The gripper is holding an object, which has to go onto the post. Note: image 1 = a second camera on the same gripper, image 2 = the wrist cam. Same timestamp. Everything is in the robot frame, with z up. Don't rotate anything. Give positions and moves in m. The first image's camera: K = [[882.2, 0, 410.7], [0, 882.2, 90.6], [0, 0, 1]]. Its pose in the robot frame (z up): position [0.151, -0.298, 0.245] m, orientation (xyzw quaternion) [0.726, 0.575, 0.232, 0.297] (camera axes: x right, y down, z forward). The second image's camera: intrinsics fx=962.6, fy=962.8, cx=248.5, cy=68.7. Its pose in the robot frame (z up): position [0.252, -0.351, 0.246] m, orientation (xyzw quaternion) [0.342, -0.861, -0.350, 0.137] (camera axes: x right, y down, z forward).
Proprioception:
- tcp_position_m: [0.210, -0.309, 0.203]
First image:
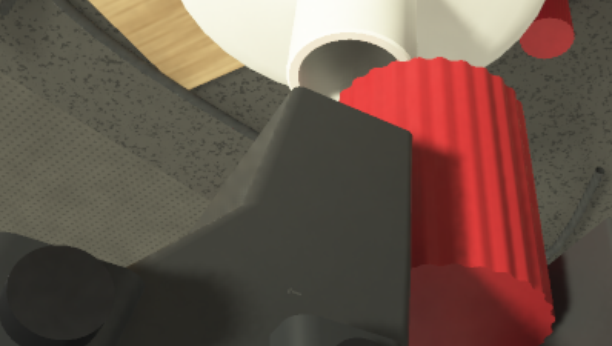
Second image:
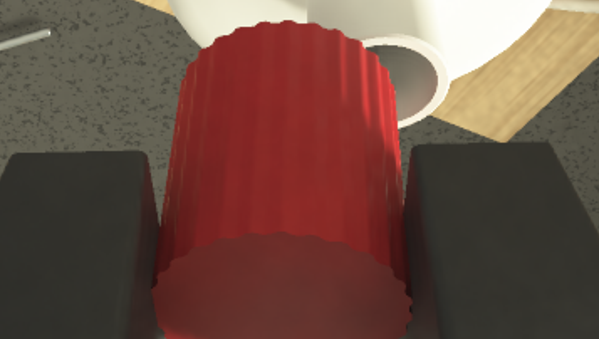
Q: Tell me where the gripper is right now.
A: [0.210, -0.309, 0.203]
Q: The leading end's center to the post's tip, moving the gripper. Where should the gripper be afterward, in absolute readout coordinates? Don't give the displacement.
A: [0.204, -0.315, 0.201]
